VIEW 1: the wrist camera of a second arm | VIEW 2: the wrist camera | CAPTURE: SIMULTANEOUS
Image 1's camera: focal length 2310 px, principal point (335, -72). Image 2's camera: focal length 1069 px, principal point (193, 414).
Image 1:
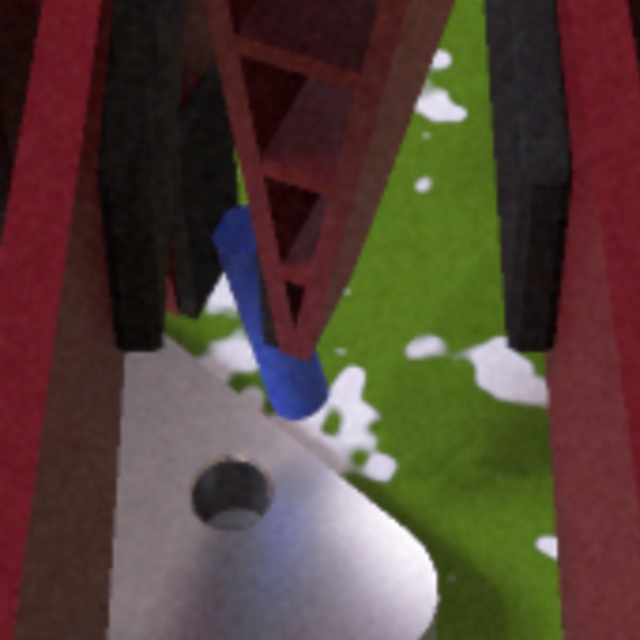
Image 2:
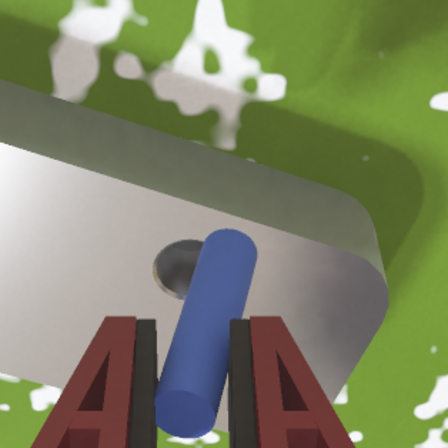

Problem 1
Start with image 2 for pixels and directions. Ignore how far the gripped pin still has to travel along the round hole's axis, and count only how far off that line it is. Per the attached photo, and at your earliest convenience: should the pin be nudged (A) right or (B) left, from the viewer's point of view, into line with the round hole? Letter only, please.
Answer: B
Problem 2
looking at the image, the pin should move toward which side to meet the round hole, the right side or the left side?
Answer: the left side
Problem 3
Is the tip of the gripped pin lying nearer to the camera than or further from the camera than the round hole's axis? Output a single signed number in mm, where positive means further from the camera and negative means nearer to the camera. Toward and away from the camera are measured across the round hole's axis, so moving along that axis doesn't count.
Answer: -10
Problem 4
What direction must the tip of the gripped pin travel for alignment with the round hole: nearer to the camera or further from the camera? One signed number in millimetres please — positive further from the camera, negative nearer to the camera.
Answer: 10
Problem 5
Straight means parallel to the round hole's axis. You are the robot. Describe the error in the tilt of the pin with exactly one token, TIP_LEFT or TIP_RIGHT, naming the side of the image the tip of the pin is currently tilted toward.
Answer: TIP_RIGHT
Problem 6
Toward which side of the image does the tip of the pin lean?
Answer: Right
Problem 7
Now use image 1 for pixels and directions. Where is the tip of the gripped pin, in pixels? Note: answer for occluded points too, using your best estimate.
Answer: (300, 395)
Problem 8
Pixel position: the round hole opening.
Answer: (231, 492)
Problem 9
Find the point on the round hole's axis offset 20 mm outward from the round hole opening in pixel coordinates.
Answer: (221, 397)
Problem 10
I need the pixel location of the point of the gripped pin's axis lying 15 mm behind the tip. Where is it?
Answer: (272, 314)
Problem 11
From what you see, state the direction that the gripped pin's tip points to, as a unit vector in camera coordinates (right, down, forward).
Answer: [0.20, 0.74, 0.65]
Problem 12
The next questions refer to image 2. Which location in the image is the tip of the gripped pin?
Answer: (229, 252)
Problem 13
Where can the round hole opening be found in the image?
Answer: (190, 270)
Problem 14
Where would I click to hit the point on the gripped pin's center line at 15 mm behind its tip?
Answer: (208, 327)
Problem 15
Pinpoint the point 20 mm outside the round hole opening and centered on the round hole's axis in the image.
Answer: (189, 365)
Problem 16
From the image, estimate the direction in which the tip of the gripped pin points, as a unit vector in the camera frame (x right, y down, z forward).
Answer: [0.19, -0.68, 0.71]
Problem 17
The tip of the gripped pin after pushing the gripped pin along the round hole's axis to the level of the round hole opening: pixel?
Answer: (228, 210)
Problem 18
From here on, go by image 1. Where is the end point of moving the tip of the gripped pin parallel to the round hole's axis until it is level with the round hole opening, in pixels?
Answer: (302, 440)
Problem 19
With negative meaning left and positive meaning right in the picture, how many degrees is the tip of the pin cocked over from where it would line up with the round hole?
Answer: 10°
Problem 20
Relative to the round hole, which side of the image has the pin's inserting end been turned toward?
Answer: Right
